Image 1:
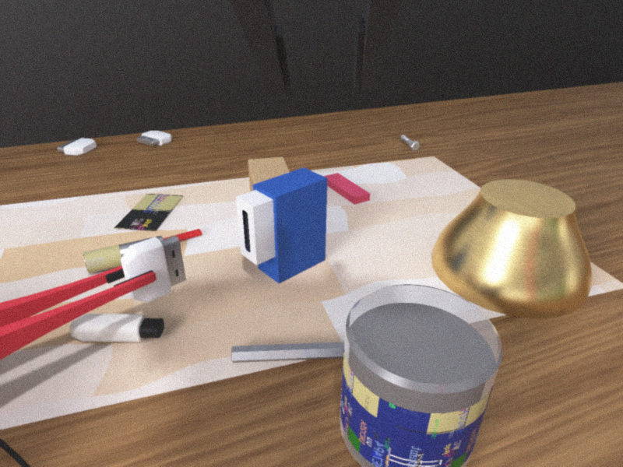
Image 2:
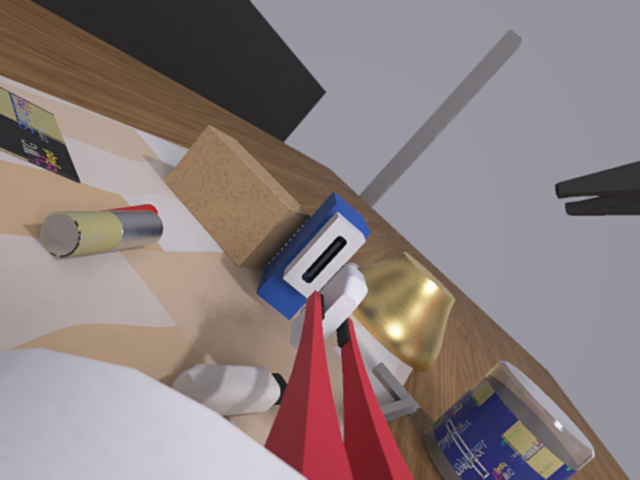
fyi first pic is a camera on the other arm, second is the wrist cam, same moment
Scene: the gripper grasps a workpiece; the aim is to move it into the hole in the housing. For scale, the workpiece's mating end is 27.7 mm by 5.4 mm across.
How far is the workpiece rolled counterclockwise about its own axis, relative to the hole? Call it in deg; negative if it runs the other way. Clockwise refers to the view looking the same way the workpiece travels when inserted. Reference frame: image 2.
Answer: 0
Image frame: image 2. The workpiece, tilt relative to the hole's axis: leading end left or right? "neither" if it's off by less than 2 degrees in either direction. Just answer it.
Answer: neither
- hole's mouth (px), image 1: (246, 231)
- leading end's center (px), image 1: (180, 258)
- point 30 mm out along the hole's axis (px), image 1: (201, 249)
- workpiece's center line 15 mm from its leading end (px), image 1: (154, 269)
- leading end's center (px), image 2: (326, 292)
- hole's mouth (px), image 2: (324, 259)
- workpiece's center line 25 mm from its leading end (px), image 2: (328, 318)
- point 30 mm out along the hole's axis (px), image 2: (325, 281)
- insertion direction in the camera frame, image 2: [-0.01, -0.25, 0.97]
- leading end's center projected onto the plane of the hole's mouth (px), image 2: (324, 260)
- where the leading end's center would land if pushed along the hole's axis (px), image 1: (246, 231)
